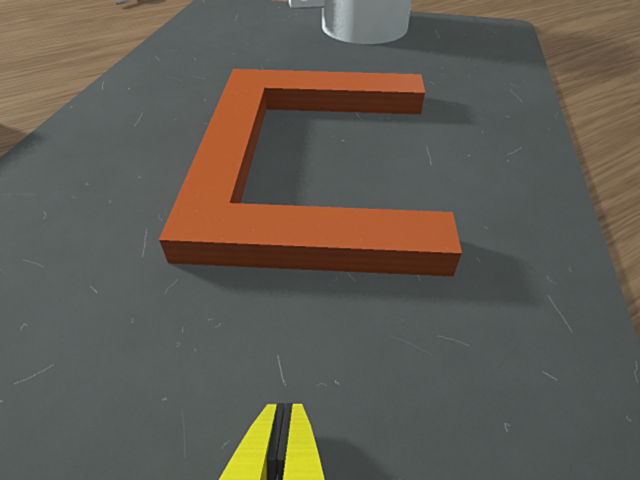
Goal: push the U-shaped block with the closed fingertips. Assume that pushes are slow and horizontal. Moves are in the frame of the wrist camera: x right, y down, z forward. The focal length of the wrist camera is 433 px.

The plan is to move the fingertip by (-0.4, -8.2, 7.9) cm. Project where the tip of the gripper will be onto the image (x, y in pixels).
(288, 185)

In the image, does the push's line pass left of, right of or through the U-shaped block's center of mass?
Through it

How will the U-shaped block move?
It slides along with almost no turn.

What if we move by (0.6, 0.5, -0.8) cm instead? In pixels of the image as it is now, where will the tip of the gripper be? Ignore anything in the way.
(303, 438)
